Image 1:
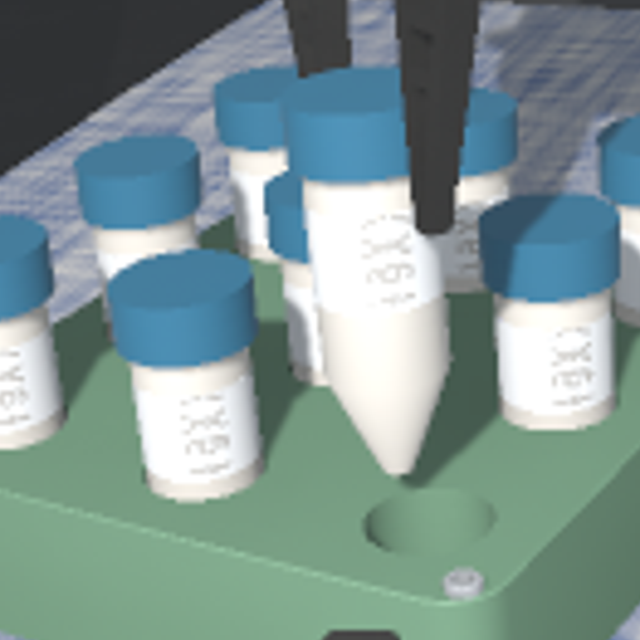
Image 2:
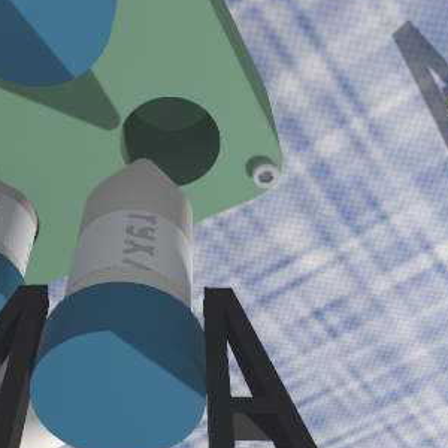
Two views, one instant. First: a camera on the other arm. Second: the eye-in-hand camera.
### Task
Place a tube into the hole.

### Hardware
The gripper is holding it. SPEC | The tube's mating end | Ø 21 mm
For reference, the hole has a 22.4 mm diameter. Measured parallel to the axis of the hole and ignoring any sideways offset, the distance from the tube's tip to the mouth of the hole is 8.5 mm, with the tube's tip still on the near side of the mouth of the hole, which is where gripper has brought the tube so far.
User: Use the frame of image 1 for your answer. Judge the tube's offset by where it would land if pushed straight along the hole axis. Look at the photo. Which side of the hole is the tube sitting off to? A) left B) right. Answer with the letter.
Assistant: A
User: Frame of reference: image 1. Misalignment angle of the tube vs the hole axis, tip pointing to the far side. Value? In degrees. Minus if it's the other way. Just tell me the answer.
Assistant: -1
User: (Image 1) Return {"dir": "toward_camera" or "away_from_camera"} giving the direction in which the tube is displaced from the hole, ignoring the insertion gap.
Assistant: {"dir": "away_from_camera"}
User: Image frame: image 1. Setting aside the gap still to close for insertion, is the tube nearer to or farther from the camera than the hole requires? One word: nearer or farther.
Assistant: farther
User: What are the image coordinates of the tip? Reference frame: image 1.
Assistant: (398, 467)
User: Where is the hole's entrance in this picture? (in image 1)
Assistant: (429, 521)
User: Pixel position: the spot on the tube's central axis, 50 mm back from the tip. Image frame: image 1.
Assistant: (369, 184)
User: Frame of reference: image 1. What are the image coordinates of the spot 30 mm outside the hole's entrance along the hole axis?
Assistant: (414, 358)
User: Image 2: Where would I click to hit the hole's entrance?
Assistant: (169, 143)
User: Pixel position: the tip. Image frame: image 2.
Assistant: (143, 169)
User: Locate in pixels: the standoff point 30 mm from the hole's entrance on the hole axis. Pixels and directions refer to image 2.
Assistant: (168, 217)
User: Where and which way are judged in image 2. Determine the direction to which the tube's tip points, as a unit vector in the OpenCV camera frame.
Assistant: [0.01, -0.53, 0.85]
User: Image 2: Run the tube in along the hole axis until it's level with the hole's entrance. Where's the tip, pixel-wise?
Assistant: (145, 150)
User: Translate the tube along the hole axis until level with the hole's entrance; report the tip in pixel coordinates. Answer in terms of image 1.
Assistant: (402, 512)
